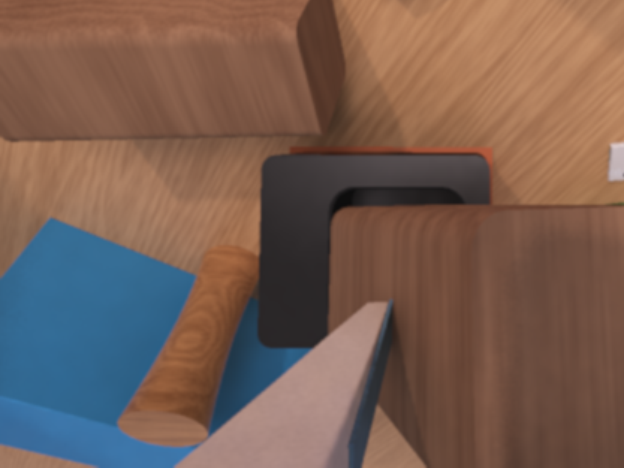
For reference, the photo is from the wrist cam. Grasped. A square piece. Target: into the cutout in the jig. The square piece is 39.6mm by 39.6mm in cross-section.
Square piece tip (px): (398, 273)
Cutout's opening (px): (397, 256)
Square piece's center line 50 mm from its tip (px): (466, 300)
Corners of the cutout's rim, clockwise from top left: (331, 189), (463, 189), (463, 323), (329, 323)
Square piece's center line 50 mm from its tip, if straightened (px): (364, 337)
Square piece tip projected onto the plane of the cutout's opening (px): (407, 255)

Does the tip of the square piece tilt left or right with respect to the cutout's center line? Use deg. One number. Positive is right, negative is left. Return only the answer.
-24

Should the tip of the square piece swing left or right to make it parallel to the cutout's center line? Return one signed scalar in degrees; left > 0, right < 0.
-24

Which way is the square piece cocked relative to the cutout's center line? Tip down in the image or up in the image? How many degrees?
Down, 7°
